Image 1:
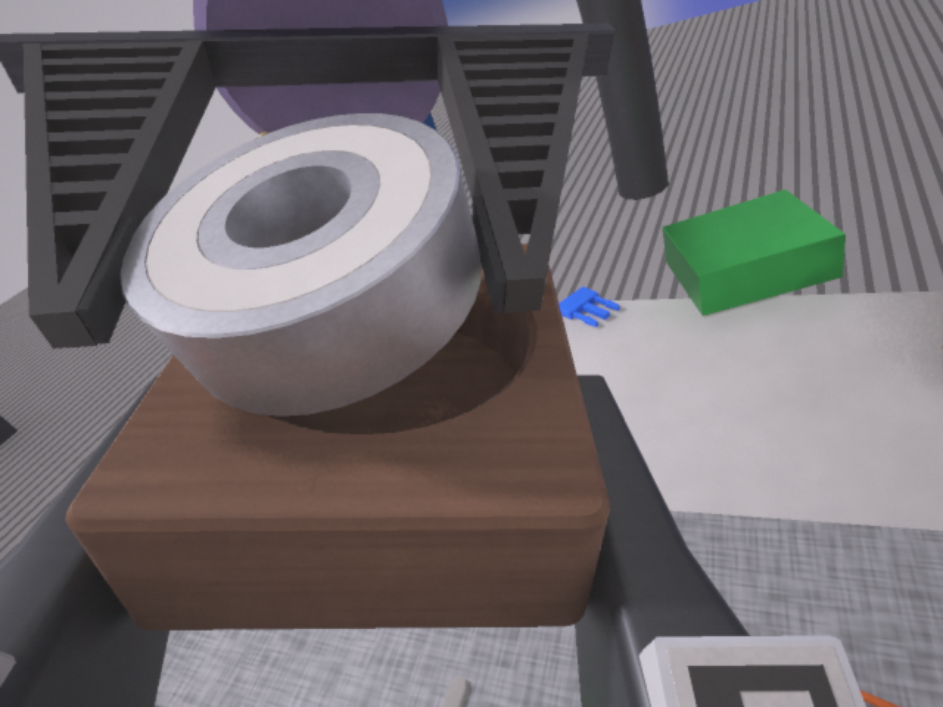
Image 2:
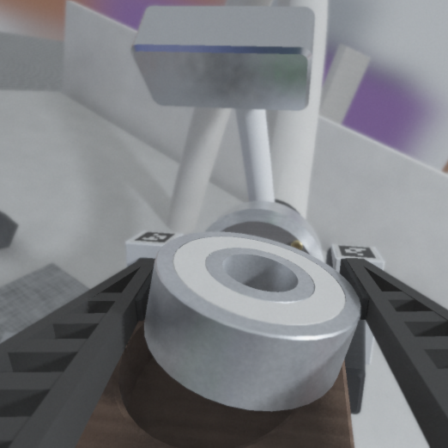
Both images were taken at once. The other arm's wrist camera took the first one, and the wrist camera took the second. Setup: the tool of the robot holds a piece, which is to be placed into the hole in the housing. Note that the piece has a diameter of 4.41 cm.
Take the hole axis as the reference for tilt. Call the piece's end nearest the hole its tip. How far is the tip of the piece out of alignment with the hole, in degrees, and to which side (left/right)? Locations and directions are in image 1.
14 degrees, right
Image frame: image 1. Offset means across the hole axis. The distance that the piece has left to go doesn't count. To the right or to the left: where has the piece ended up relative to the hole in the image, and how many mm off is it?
To the left, 6.6 mm
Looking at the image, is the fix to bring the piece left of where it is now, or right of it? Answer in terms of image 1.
The fix is to bring it right.
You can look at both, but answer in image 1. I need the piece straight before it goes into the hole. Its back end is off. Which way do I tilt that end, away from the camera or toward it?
Away from the camera.
